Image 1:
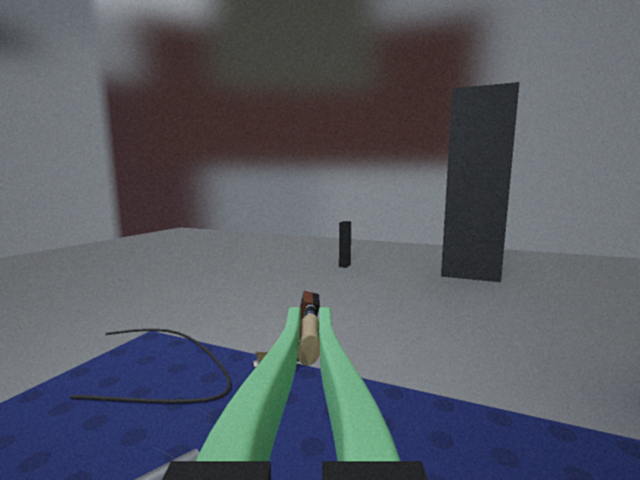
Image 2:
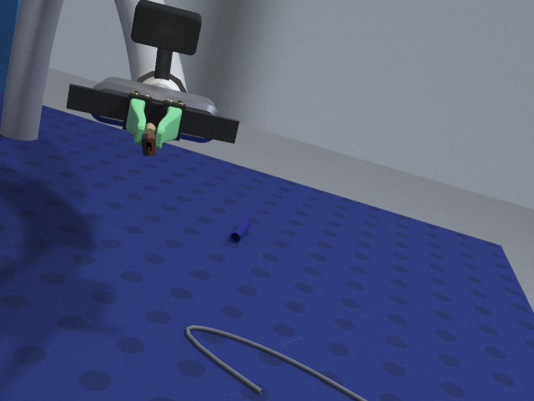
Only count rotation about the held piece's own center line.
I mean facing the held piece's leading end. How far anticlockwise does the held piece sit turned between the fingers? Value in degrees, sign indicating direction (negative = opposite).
14
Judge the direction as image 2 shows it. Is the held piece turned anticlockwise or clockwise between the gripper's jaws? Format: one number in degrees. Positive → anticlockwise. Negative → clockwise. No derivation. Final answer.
14
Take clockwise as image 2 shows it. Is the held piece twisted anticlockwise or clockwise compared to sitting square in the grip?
anticlockwise
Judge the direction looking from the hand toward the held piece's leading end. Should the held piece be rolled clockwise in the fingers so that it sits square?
no
